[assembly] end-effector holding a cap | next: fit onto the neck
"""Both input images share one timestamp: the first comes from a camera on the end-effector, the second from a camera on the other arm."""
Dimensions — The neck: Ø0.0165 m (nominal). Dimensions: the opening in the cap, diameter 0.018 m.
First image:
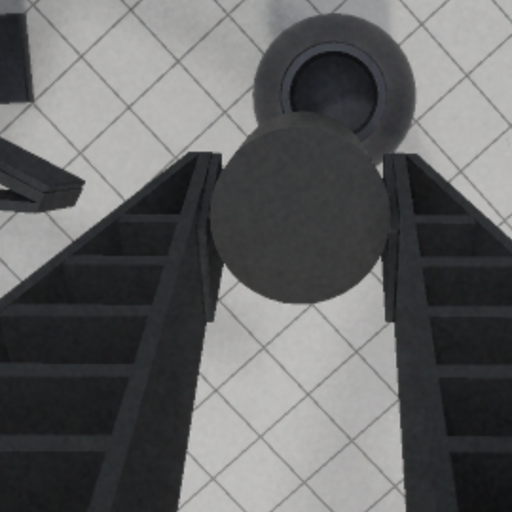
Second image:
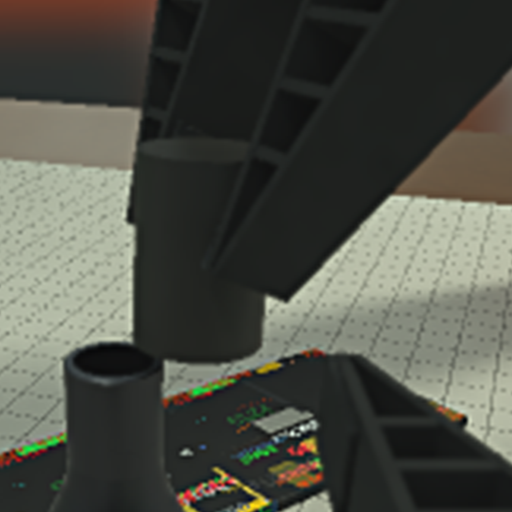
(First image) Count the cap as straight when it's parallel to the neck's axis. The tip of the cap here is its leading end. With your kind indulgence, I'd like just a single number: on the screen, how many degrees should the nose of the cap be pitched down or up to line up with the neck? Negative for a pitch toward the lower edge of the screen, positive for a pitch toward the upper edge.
-3°
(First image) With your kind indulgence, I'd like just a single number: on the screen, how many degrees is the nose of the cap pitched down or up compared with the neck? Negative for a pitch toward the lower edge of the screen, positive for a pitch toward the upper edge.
+3°
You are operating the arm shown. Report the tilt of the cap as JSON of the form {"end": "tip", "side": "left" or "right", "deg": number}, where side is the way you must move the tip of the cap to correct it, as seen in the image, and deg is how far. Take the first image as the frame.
{"end": "tip", "side": "right", "deg": 2}
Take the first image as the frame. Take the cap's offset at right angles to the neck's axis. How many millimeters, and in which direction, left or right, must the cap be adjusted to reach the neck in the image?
4.7 mm, right
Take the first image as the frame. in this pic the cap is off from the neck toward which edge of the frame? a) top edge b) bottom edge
b
